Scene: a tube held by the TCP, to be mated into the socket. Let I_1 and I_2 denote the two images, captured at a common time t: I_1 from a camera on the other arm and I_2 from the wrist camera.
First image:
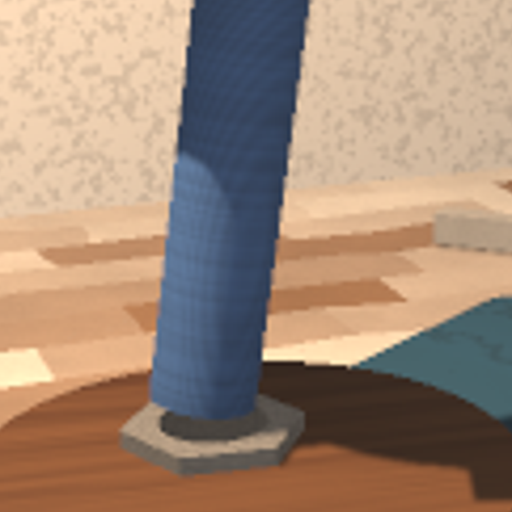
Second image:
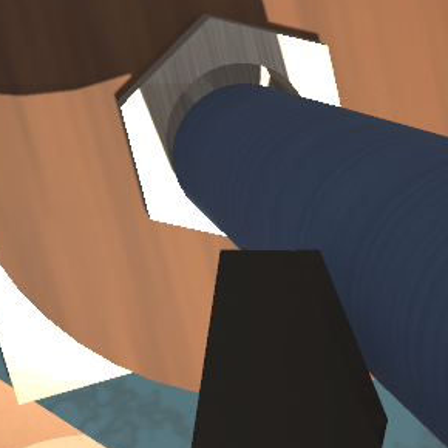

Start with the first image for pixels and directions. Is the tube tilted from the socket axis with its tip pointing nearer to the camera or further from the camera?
Nearer
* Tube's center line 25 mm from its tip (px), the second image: [281, 175]
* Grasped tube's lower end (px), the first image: [202, 400]
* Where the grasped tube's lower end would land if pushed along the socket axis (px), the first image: [203, 420]
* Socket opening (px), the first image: [213, 420]
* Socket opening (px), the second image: [237, 134]
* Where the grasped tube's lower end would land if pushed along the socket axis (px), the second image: [236, 146]
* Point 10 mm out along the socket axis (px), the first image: [211, 371]

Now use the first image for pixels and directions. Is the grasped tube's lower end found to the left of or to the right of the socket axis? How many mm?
Left, 1.9 mm

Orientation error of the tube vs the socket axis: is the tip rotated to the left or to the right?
Left

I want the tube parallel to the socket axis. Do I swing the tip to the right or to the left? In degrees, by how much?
Right, 8°
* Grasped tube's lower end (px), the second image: [243, 153]
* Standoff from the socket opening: 4.2 mm

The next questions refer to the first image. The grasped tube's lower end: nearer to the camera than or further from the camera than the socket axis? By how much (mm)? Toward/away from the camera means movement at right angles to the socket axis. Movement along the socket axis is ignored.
Further, 0.3 mm
